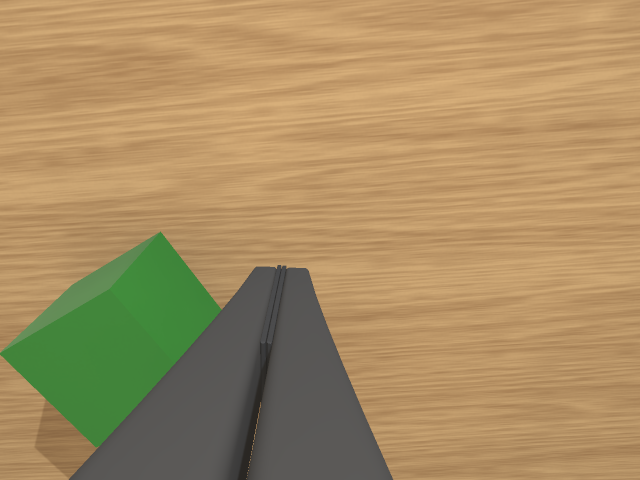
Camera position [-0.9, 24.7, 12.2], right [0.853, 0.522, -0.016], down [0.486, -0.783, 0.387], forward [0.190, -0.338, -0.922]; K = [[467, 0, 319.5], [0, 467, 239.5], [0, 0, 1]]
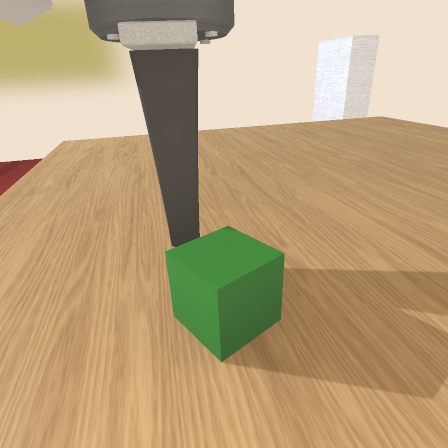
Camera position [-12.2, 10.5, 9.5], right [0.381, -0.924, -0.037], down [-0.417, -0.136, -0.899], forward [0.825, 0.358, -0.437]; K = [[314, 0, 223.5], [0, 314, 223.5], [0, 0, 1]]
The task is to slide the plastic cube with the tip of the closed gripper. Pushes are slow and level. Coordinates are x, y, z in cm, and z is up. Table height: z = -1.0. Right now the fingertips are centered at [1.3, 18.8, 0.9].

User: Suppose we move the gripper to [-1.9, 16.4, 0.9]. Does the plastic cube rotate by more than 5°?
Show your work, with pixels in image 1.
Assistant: The push goes from [281, 290] to [139, 301].
In image 1, it goes mostly left.
The center of mass is at [129, 334].
The push's line passes above the center of mass.
Pushing left, above the center of mass, turns it counterclockwise.
Answer: Yes.
